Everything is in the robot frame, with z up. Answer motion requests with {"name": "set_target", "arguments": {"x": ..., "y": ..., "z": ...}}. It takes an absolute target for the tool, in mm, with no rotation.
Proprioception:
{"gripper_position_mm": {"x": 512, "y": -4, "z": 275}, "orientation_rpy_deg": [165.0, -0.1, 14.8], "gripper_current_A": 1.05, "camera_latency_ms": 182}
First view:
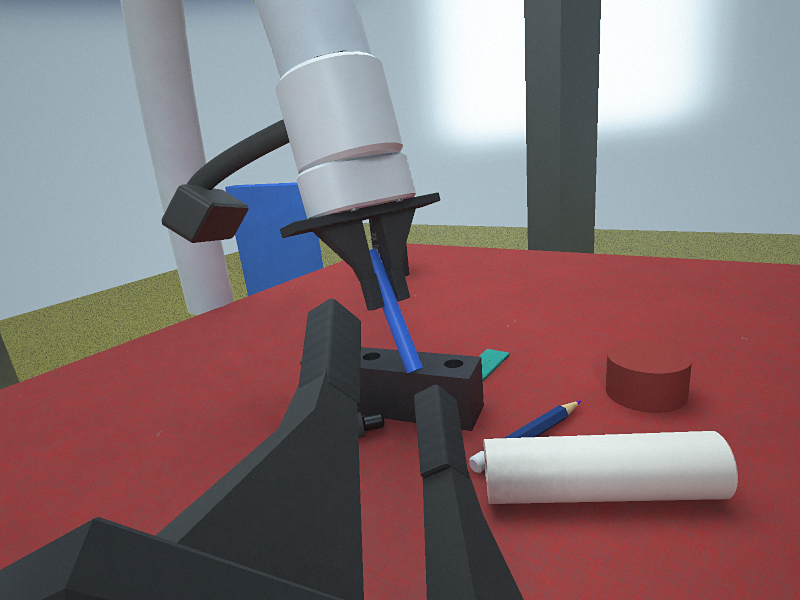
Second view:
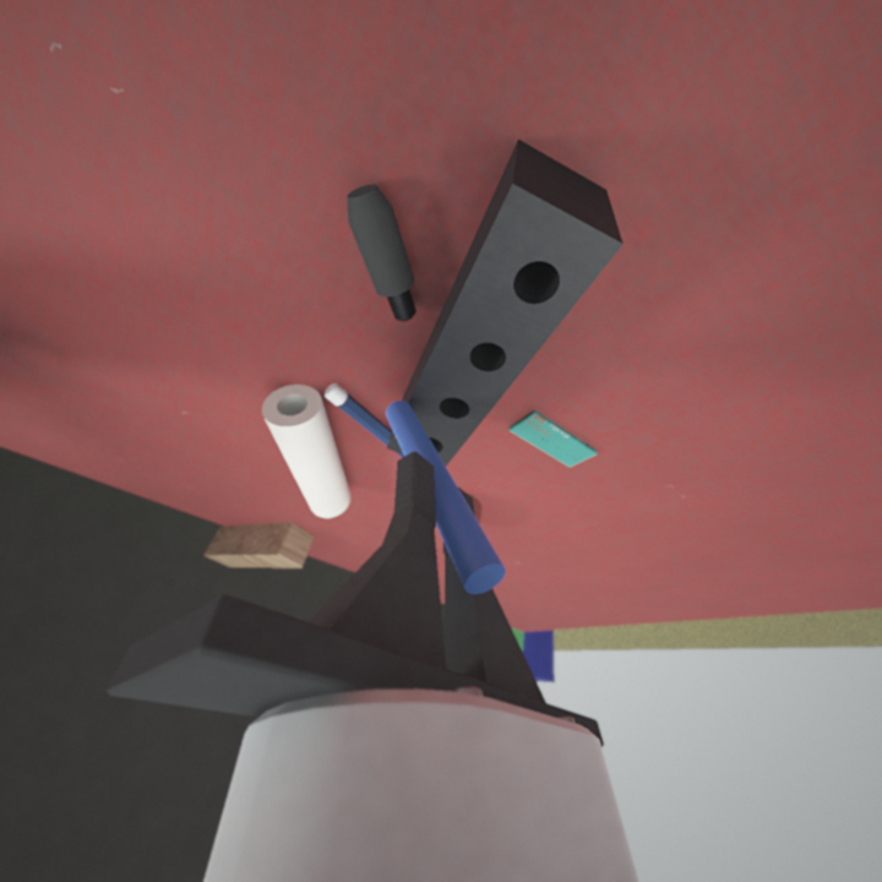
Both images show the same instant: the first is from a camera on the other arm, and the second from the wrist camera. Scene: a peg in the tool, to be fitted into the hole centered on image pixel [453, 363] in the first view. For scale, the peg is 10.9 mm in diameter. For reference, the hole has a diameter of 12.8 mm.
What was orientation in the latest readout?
[165.0, -0.1, 14.8]

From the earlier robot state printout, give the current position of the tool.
{"x": 512, "y": -4, "z": 275}
